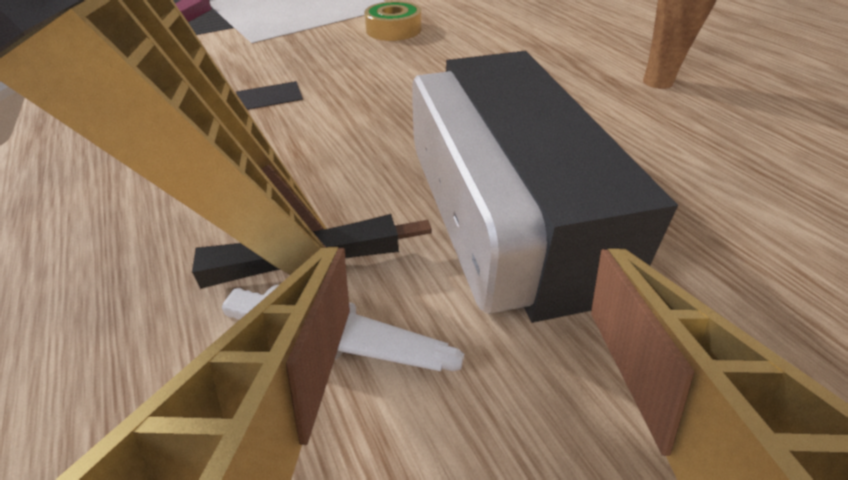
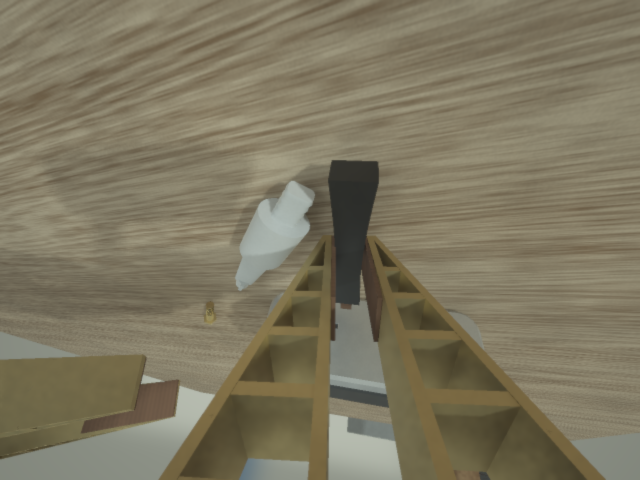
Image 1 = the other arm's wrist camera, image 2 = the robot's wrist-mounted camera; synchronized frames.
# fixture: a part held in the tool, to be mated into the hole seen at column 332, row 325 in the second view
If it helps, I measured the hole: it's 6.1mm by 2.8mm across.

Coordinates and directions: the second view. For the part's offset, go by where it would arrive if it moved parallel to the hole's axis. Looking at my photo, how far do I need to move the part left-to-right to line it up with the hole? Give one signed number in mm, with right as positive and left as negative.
-7 mm
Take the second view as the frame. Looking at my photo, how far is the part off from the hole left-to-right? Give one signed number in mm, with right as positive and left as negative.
+7 mm
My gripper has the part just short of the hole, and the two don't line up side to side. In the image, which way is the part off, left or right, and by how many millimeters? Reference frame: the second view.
Right, 7 mm
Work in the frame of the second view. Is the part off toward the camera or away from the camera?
away from the camera
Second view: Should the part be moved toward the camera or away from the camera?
toward the camera
